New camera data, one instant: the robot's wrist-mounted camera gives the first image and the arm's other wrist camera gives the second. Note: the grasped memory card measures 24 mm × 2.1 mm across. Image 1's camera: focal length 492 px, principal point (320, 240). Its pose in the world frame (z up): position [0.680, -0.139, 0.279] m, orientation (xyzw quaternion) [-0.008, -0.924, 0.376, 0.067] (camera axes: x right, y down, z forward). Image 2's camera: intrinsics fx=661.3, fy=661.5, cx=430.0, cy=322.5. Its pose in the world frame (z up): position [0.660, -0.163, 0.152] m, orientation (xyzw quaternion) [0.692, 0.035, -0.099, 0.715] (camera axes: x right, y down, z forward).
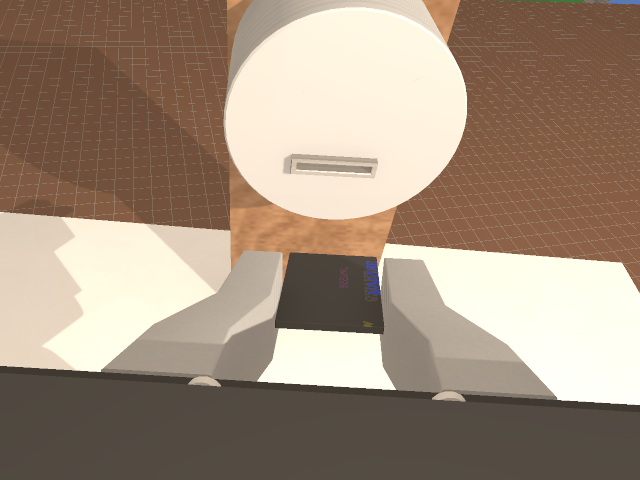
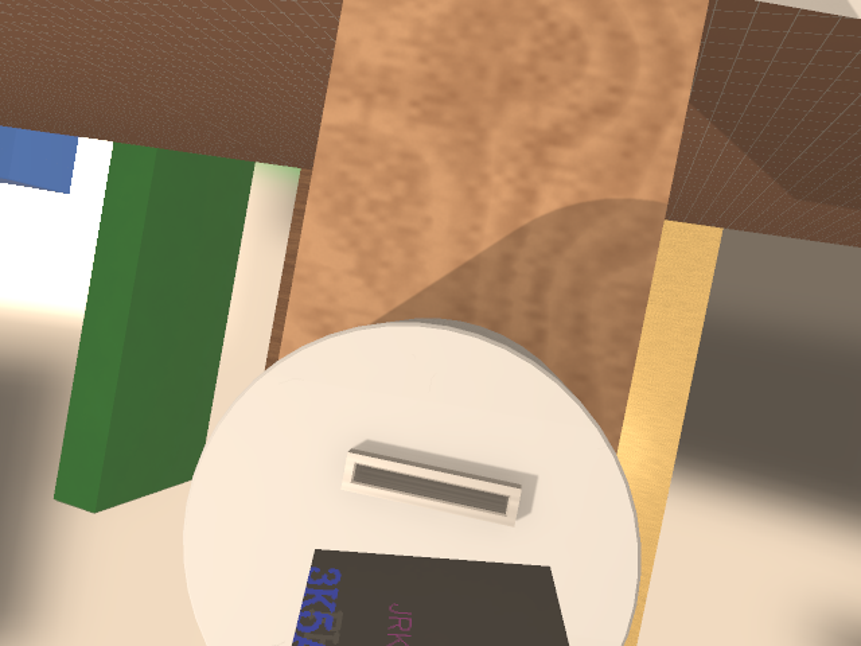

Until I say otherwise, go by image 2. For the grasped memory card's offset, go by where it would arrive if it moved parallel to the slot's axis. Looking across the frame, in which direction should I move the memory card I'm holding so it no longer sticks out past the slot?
To the left.
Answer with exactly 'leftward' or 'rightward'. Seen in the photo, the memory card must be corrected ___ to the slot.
leftward
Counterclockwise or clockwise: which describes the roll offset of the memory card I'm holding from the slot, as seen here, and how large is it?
Counterclockwise, 5°.
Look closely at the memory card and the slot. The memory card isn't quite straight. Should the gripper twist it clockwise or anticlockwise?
clockwise
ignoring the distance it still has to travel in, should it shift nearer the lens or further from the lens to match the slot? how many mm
further from the lens, 3.3 mm
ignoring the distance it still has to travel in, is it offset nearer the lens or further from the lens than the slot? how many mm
nearer the lens, 3.3 mm
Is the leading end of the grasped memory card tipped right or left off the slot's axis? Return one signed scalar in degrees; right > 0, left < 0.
-10
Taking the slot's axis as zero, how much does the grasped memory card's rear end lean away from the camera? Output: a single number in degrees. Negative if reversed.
17
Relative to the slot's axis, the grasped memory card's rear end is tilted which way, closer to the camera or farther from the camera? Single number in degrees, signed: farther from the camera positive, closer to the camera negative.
17
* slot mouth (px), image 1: (334, 168)
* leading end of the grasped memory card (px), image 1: (332, 257)
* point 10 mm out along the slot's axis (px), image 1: (337, 188)
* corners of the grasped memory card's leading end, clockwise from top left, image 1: (289, 251), (376, 256), (375, 263), (289, 258)
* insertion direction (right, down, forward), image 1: [-0.07, -0.72, 0.69]
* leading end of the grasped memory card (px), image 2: (432, 564)
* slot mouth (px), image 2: (430, 489)
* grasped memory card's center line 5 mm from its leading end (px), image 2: (432, 601)
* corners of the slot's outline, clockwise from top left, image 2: (356, 464), (509, 497), (505, 514), (352, 481)
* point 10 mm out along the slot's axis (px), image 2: (423, 508)
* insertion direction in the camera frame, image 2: [0.09, -0.02, 1.00]
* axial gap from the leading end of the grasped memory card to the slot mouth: 36.4 mm
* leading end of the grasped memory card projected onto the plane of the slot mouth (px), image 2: (453, 474)
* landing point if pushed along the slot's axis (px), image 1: (323, 175)
